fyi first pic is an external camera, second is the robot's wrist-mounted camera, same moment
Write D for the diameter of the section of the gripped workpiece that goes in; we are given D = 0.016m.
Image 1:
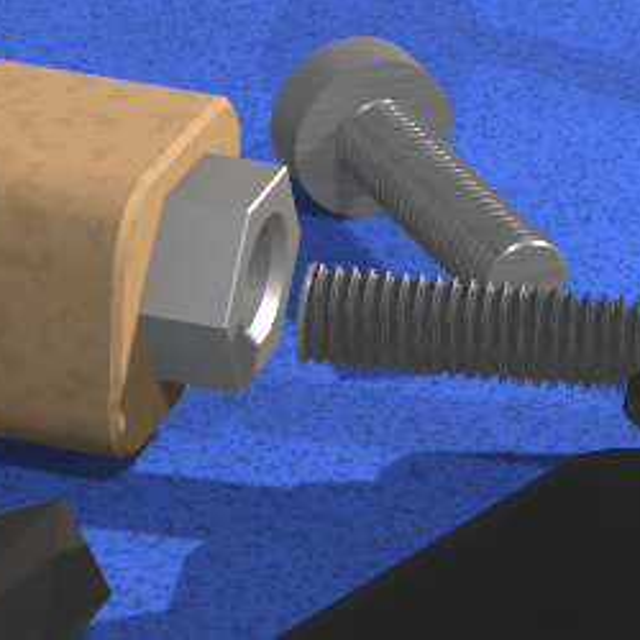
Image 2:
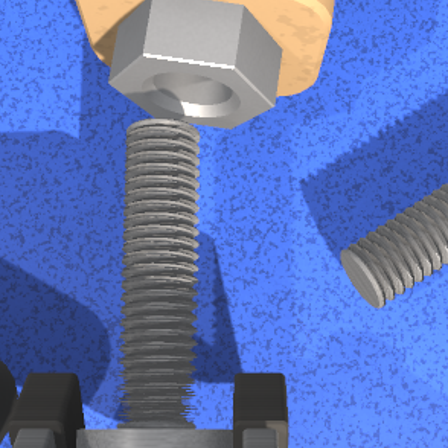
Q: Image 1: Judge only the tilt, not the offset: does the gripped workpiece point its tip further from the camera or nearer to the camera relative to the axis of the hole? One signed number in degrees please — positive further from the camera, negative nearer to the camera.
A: -6.6

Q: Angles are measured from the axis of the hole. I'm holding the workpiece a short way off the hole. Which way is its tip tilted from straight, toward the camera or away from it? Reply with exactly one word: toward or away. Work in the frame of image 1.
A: toward

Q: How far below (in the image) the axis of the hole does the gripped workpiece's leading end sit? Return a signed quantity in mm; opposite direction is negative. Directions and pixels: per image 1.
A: 3.9

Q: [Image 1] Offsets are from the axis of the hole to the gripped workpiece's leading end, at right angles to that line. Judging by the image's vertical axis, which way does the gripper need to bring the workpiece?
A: Up

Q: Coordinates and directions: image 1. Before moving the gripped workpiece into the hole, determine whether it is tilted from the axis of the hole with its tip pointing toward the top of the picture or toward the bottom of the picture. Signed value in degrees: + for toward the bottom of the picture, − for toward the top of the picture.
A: 3.9

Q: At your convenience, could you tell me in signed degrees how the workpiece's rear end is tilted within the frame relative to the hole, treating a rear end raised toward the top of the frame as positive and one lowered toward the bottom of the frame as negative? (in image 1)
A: +3.9°

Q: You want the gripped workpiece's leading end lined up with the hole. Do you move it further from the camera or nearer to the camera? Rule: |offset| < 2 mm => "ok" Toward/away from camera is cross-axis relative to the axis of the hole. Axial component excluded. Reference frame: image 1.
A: Further

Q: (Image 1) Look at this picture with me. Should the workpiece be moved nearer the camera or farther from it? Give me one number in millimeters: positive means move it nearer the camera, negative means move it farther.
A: -3.5 mm
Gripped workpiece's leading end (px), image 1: (304, 312)
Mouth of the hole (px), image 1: (265, 279)
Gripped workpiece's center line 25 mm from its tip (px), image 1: (467, 329)
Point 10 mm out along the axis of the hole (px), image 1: (327, 290)
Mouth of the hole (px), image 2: (191, 96)
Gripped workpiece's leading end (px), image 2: (163, 131)
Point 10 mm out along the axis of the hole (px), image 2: (184, 140)
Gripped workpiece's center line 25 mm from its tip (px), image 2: (160, 246)
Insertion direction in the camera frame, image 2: [0.13, -0.97, 0.19]
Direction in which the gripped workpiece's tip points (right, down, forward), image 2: [0.00, -0.98, 0.20]
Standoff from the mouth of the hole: 8.0 mm
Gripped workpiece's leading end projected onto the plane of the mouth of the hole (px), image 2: (169, 96)
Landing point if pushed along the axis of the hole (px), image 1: (254, 303)
